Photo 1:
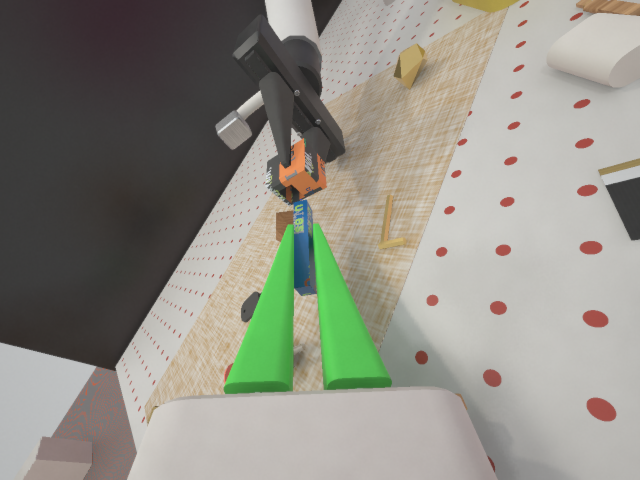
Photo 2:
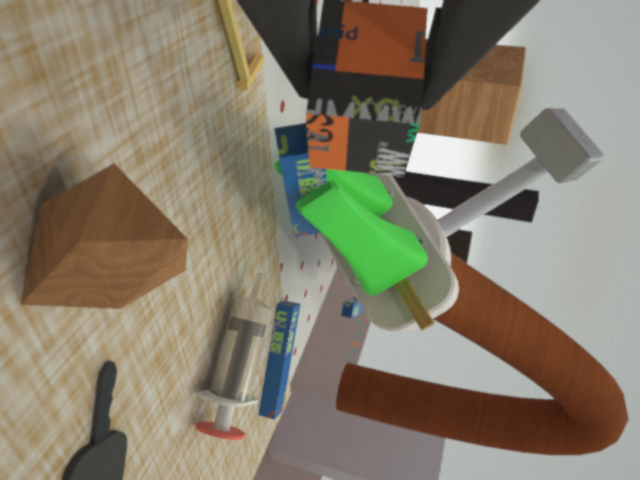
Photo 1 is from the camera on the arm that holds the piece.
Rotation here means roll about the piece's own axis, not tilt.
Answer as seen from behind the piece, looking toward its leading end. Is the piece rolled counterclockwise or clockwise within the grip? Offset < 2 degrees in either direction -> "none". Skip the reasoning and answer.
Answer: Counterclockwise
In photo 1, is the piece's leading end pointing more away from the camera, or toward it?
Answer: Away
